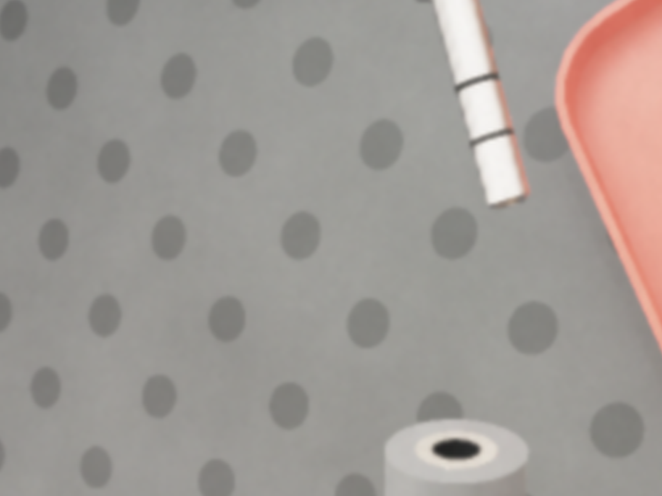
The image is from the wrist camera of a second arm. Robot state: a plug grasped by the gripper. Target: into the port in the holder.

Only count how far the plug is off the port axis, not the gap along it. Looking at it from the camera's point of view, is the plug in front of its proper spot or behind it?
behind

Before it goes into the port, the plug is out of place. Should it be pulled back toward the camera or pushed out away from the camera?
Pulled back

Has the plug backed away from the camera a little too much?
Yes

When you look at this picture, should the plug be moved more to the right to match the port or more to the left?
left

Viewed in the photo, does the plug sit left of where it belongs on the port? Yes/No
No

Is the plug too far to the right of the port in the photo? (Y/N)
Y

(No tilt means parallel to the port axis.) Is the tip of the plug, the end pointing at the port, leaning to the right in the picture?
Yes

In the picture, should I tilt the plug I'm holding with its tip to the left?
Yes

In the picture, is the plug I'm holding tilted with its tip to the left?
No

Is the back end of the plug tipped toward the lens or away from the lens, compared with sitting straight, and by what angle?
Away from the lens, 16°

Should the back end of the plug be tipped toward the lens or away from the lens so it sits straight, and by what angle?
Toward the lens, 16°

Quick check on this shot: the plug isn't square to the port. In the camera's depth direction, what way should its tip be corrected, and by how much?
Away from the camera, 16°
